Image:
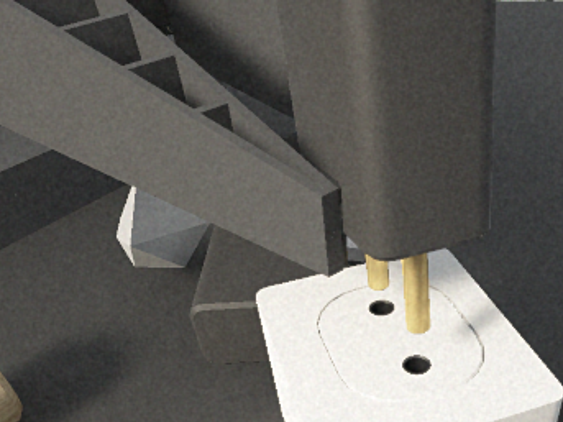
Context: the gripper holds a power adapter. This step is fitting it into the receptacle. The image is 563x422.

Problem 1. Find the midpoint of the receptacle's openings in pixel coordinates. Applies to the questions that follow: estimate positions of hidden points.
(398, 334)
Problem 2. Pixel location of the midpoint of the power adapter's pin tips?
(397, 307)
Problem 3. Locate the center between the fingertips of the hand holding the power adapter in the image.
(407, 199)
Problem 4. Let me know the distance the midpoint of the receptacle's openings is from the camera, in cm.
12.2 cm
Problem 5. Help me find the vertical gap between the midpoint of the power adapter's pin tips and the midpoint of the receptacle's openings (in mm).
7 mm
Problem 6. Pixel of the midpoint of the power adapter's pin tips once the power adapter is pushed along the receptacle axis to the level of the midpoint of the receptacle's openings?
(398, 334)
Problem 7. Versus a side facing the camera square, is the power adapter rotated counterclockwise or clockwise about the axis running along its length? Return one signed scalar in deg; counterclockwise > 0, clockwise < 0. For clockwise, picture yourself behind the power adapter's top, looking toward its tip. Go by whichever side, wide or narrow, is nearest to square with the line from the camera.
21
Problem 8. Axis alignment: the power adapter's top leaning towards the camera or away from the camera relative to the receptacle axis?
Away
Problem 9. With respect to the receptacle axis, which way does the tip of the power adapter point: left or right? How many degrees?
Right, 3°
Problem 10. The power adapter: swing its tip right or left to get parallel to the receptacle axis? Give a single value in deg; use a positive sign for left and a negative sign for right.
3
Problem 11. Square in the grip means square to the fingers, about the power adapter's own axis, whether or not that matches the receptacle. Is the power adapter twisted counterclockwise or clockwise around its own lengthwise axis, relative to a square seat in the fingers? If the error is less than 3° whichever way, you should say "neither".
Clockwise
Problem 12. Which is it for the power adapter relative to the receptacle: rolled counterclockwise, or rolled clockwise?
Counterclockwise
